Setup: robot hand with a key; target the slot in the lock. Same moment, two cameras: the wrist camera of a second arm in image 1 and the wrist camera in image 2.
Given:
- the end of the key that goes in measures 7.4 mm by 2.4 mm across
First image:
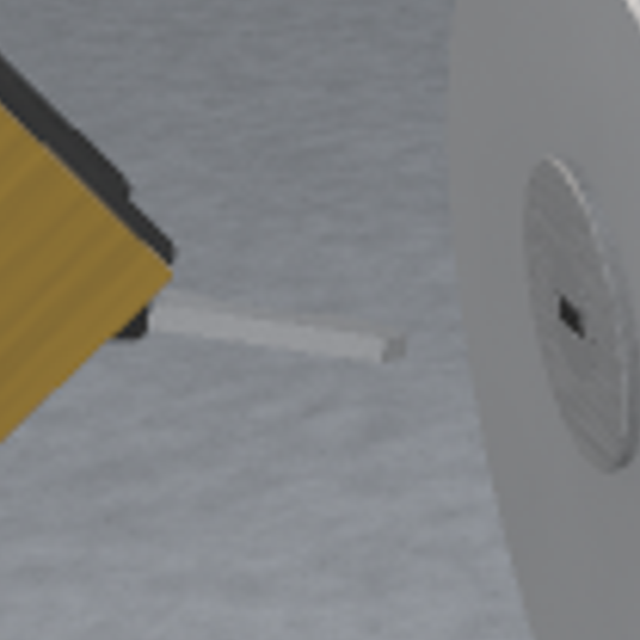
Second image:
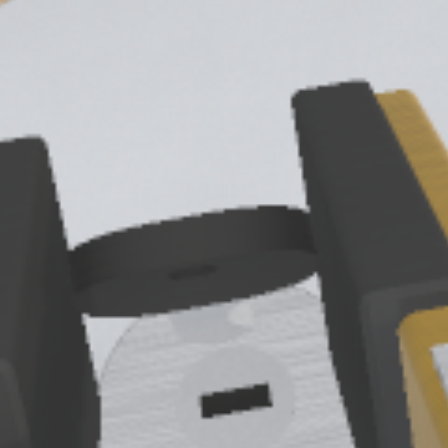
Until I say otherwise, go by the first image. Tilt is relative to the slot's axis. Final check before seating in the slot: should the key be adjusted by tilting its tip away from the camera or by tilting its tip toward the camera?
It should be adjusted by tilting its tip 7° toward the camera.

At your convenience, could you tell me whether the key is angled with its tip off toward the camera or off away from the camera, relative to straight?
Away

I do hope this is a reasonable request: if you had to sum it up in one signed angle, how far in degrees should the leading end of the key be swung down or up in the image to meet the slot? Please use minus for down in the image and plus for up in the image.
+18°

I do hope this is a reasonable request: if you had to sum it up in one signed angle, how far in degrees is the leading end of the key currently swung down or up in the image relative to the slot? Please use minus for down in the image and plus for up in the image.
-18°

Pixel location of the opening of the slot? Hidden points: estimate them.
(571, 316)

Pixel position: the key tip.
(403, 344)

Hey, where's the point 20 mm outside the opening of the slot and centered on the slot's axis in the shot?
(375, 351)

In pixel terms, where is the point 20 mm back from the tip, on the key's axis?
(198, 314)

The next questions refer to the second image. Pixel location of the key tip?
(220, 329)

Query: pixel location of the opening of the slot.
(235, 400)

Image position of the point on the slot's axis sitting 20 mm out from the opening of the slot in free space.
(217, 315)

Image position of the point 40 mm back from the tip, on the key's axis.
(189, 251)

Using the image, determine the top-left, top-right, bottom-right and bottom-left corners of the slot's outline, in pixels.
(199, 395), (268, 382), (272, 406), (202, 419)

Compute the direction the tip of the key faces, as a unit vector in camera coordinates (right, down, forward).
[0.02, 0.30, 0.95]

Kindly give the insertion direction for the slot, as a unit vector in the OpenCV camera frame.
[0.07, 0.60, 0.80]

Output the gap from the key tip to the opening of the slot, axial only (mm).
17.2 mm

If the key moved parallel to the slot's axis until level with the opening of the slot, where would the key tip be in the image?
(236, 402)

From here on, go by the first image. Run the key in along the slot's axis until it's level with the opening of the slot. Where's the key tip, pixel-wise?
(571, 314)
